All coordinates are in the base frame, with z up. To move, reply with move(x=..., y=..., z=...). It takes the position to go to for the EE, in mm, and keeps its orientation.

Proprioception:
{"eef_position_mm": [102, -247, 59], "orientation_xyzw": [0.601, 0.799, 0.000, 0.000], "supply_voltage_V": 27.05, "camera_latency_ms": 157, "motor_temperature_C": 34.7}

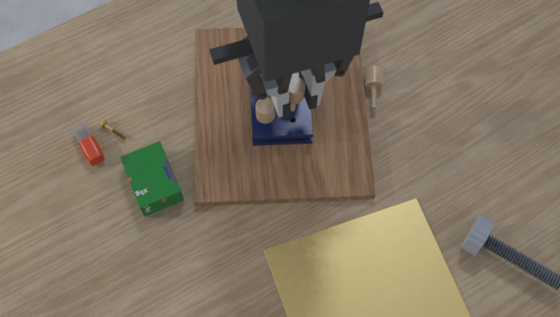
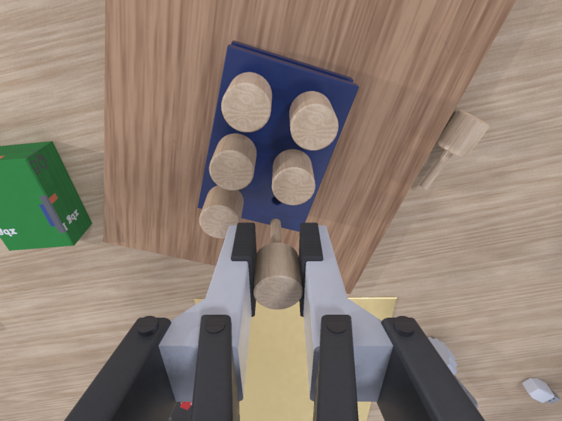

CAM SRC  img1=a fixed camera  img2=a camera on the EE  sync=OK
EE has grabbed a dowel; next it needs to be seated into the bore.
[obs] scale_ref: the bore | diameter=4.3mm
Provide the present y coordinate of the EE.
-247
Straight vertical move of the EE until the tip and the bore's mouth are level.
move(x=102, y=-247, z=41)
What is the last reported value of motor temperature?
34.7 C
